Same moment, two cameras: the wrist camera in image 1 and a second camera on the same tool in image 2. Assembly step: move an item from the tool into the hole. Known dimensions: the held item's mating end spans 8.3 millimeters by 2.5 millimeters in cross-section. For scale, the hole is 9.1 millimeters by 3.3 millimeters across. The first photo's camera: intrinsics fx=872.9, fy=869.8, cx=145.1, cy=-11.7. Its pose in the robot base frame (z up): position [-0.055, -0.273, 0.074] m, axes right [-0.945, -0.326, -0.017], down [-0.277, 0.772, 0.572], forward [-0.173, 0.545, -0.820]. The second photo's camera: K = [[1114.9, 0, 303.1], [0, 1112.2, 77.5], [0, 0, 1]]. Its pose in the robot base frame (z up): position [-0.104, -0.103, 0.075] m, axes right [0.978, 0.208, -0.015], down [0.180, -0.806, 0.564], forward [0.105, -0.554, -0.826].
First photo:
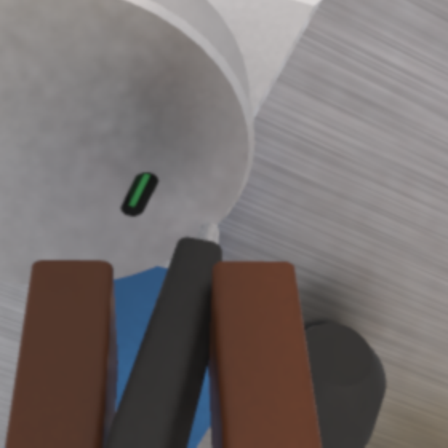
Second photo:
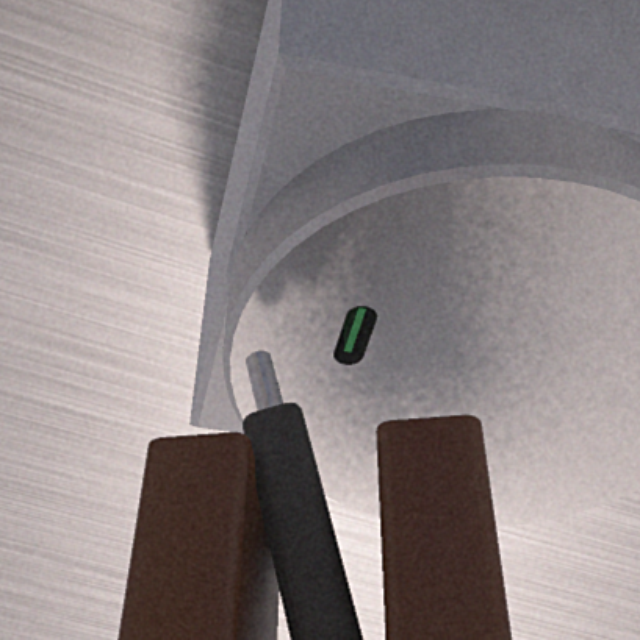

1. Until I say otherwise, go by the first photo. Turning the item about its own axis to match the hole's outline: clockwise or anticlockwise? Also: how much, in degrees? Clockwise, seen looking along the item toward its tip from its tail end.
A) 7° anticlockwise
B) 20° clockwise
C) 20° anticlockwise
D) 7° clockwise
B

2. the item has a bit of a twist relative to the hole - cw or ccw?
ccw

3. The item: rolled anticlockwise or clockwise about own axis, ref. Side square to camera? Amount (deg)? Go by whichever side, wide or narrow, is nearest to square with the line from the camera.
Anticlockwise, 11°

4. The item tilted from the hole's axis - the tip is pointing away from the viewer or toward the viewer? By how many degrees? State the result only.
Away, 16°

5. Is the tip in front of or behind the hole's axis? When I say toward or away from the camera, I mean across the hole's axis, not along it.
Behind

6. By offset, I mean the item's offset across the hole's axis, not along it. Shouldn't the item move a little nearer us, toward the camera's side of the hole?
Yes

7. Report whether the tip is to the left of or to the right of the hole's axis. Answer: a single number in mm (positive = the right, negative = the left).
+9.0

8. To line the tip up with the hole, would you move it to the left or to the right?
Left

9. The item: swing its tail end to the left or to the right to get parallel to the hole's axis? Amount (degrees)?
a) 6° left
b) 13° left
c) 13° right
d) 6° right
c
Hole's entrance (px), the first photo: (139,194)
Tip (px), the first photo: (208,248)
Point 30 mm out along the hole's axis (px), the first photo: (132,411)
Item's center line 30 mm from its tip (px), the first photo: (154,429)
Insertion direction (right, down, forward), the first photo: [0.02, -0.57, 0.82]
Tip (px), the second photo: (261,369)
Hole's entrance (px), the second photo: (355,336)
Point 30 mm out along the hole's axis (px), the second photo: (363,611)
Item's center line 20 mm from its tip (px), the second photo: (311,573)
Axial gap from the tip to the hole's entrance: 6.2 mm
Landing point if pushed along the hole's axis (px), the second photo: (264,322)
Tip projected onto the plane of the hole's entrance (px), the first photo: (206,211)

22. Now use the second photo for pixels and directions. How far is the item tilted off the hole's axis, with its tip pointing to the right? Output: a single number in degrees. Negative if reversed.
-15

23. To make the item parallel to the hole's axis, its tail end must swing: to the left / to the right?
Left
